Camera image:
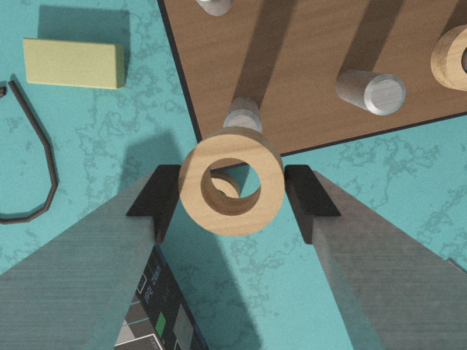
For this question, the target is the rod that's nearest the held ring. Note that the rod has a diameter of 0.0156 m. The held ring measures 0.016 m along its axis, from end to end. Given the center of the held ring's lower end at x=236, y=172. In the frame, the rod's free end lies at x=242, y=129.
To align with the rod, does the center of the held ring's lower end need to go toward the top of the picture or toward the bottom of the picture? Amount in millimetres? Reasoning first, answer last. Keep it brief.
Leading end at x=236, y=172, rod at x=242, y=129
Gap along the axis ≈ 29.0 mm
Pushed straight on, it lands at x=238, y=151
Its miss has a component of 21.3 px toward the bottom of the picture
Scale that way ≈ 2.47 px/mm
Offset = 21.3 / 2.47 = 8.6 mm
Final answer: up, 8.6 mm
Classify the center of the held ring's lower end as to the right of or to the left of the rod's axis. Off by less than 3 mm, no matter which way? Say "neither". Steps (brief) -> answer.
Leading end at x=236, y=172, rod at x=242, y=129
Gap along the axis ≈ 29.0 mm
Pushed straight on, it lands at x=238, y=151
Its miss has a component of 3.5 px to the left
Scale that way ≈ 2.52 px/mm
Offset = 3.5 / 2.52 = 1.4 mm
Final answer: neither
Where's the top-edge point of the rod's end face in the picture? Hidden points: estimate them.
x=242, y=115
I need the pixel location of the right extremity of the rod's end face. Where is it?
x=256, y=130
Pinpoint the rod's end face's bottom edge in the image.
x=242, y=144
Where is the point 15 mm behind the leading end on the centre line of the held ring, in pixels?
x=230, y=186
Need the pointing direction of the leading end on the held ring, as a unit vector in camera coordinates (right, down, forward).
[0.12, -0.27, 0.95]
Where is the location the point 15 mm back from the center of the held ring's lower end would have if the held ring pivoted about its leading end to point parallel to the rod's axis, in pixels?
x=234, y=188
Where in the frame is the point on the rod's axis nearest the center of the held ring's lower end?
x=240, y=147
